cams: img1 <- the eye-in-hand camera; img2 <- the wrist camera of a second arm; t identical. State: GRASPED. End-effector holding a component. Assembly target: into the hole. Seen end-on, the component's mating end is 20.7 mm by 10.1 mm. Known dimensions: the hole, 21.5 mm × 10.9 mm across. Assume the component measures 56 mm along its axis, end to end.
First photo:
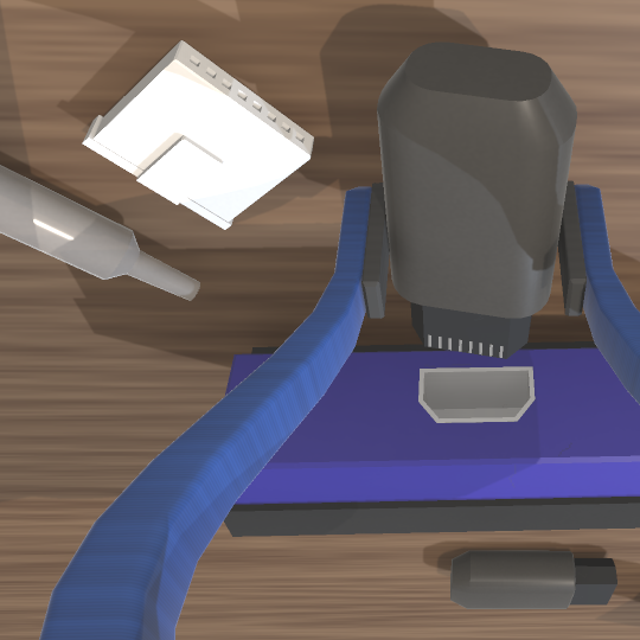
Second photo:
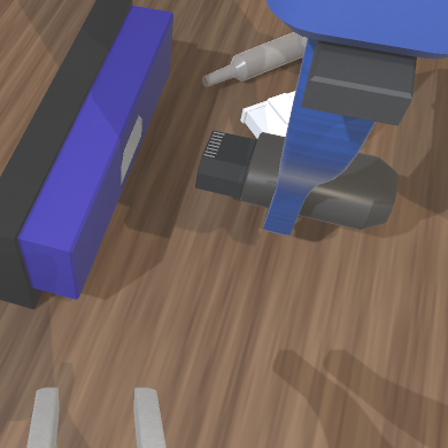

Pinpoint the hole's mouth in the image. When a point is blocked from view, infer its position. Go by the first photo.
(476, 394)
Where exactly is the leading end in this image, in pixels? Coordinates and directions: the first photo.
(470, 329)
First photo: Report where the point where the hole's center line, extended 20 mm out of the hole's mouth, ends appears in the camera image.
(475, 335)
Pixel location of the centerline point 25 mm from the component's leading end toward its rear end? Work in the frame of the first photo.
(473, 236)
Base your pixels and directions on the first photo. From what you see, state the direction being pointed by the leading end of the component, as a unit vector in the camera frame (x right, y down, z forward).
[-0.04, 0.65, 0.76]
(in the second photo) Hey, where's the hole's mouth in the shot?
(131, 146)
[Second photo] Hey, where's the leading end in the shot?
(205, 156)
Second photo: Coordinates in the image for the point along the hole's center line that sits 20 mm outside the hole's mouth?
(190, 159)
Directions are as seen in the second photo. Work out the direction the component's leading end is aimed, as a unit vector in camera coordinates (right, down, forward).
[-0.93, -0.27, 0.24]
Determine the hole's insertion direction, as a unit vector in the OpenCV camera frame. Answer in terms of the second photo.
[-0.95, -0.25, 0.21]
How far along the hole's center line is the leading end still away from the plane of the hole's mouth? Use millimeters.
24.4 mm
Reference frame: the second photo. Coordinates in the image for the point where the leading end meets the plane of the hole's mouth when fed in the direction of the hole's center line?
(132, 140)
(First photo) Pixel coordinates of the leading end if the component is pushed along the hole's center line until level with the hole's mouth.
(472, 402)
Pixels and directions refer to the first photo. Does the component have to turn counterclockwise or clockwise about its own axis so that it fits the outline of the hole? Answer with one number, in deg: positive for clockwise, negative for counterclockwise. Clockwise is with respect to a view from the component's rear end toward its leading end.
-10.3
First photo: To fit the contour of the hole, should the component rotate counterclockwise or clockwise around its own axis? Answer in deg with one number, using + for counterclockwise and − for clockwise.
10.3
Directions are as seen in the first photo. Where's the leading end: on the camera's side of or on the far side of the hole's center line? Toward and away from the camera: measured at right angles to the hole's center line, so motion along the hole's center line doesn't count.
camera's side
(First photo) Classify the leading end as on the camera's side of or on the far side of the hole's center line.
camera's side
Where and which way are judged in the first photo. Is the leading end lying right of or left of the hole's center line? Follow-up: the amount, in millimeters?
0.9 mm left
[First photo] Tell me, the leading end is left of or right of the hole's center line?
left
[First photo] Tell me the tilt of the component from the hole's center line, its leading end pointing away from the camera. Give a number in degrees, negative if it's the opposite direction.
1.4
